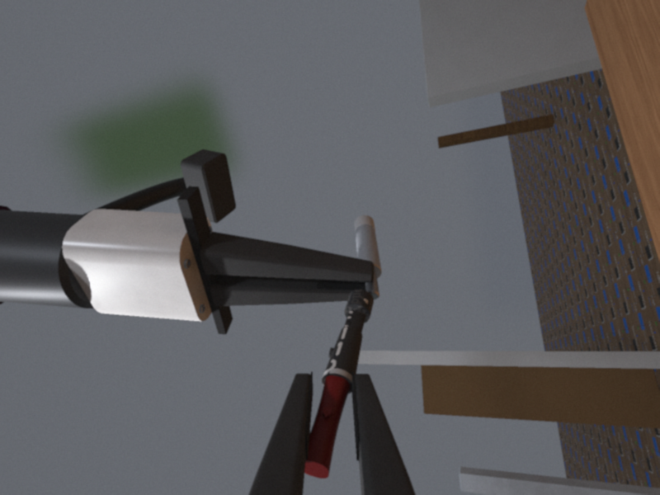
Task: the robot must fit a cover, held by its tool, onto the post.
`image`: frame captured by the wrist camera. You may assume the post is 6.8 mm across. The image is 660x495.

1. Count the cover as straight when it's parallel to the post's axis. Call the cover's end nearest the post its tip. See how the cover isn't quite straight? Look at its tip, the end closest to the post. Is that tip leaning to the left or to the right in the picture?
Right
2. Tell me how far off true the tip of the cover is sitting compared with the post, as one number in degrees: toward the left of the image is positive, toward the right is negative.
-13.6°
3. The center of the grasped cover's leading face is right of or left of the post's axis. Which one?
Left
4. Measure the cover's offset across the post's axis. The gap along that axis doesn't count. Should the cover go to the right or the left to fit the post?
It should go to the right.
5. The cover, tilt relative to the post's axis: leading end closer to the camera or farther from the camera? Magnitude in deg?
Farther, 6.3°
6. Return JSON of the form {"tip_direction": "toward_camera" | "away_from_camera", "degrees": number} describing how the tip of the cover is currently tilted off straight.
{"tip_direction": "away_from_camera", "degrees": 6.3}
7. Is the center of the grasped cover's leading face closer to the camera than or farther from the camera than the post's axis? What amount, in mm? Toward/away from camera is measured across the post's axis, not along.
Closer, 0.9 mm
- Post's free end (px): [373, 296]
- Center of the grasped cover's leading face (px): [361, 298]
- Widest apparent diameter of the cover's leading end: 25 px
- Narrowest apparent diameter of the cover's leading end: 19 px
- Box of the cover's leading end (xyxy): [349, 289, 373, 308]
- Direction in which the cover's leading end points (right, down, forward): [0.26, -0.53, 0.81]
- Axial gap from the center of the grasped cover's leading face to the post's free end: 1.8 mm
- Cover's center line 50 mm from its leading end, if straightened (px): [369, 387]
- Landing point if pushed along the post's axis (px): [361, 296]
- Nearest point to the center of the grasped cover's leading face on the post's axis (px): [373, 299]
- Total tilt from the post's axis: 15.0°
